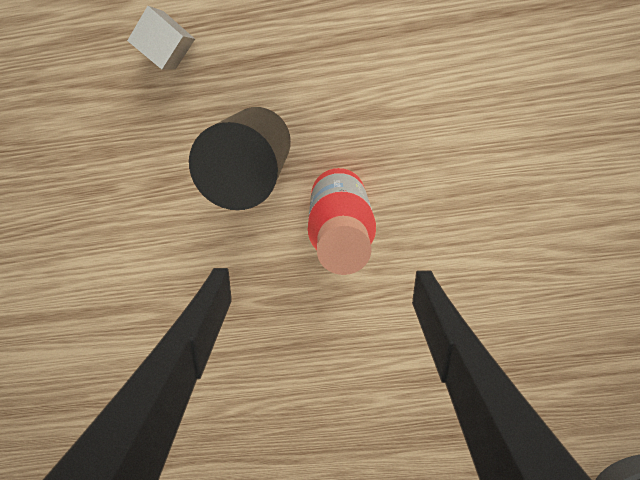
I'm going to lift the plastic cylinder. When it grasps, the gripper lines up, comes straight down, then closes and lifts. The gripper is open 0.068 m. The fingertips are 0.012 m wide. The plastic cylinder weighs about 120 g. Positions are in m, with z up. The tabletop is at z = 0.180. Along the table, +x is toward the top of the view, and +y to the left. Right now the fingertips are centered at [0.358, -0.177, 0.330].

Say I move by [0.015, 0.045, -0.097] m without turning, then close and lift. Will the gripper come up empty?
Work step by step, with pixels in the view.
Open fingertips: [189, 177] and [305, 178]
Their height above the table: 0.053 m
Way in: clear.
The fingers overlap it by 0.027 m from their tips.
Width at the pads: 0.042 m
Once gripped, the pads press on it about 15° from head-on.
Weight: about 120 g
Center of mass: [247, 152], 0.013 m horizontally from the middle of where it's gripped
The pads can hold that.
Answer: No
